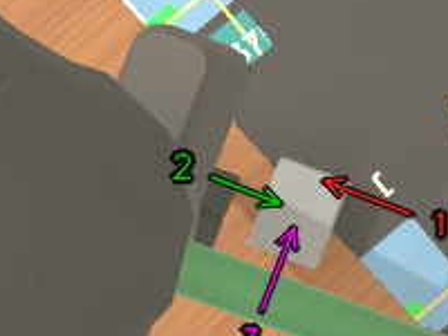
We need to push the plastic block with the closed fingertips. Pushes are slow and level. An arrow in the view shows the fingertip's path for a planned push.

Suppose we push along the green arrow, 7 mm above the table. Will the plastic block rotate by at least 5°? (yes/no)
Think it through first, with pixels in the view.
The push goes from (211, 177) to (279, 203).
In the view, it goes mostly right.
The center of mass is at (299, 212).
The push's line passes through the center of mass.
Pushing right, through the center of mass, slides it with almost no turn.
Answer: no
